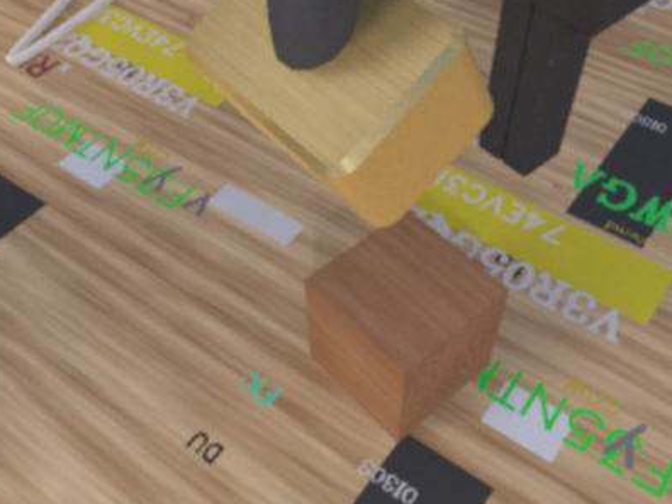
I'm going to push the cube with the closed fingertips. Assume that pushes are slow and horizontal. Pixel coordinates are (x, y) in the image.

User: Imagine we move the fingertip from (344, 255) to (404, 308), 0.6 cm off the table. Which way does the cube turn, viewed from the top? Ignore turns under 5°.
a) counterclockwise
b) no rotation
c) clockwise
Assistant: c
